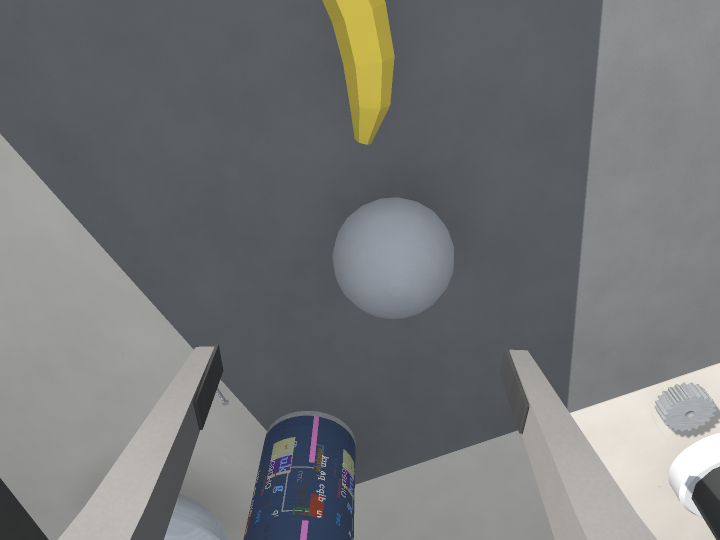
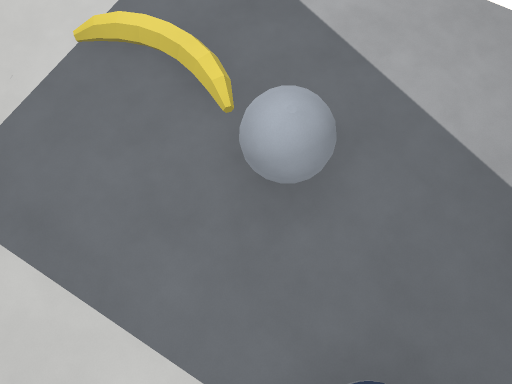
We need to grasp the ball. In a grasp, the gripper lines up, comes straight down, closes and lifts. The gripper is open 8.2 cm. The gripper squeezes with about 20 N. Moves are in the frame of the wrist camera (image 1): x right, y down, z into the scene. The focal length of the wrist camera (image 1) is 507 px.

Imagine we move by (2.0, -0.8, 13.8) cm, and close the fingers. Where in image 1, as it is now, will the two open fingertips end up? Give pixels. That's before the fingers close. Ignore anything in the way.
(323, 300) and (468, 302)

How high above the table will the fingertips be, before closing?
4.7 cm

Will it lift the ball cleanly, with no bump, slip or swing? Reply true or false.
false

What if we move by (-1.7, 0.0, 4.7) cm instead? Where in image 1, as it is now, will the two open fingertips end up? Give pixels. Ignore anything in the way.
(212, 336) and (424, 338)

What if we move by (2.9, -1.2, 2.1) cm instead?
(326, 309) and (571, 311)

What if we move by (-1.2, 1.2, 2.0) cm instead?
(203, 382) and (450, 384)

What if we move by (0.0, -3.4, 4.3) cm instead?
(252, 247) and (469, 249)
